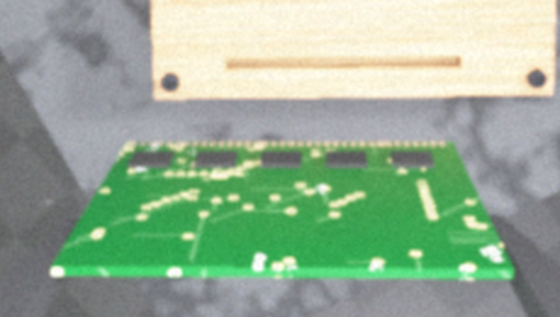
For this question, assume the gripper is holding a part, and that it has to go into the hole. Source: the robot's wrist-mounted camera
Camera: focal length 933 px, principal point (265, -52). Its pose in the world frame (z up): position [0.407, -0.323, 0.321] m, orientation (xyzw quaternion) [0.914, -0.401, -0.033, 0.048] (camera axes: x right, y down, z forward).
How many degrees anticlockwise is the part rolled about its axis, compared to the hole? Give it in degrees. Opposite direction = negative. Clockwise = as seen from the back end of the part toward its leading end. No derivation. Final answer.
0
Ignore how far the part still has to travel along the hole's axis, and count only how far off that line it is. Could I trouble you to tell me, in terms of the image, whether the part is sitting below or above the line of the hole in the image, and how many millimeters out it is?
Above, 2.5 mm
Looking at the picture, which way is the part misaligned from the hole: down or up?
Up
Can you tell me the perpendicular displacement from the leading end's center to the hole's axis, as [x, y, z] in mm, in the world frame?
[10.0, -14.6, 0.0]
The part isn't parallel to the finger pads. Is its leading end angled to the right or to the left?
Right
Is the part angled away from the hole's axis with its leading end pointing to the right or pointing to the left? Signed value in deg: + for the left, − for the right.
-1
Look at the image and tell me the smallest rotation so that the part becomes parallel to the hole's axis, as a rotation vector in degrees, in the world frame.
[1, 1, 0]
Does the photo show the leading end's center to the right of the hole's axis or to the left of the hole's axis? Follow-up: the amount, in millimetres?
17.5 mm left
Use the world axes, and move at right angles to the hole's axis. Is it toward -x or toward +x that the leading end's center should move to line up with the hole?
+x
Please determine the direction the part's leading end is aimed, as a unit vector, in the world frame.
[0.02, -0.02, -1.00]
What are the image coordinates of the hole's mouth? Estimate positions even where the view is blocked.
(341, 63)
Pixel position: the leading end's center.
(288, 144)
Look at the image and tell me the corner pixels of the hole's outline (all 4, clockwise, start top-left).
(224, 59), (460, 56), (460, 67), (224, 69)
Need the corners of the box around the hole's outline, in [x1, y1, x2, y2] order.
[224, 56, 460, 69]
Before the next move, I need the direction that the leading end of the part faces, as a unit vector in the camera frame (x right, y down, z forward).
[0.05, -0.11, 0.99]
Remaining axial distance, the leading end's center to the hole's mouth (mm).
Can't tell exactly when looking along the axis: probably 79 to 111 mm. A look from the side would help.
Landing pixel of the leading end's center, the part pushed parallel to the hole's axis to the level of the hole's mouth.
(288, 55)
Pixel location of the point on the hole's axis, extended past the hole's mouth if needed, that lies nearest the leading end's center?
(365, 155)
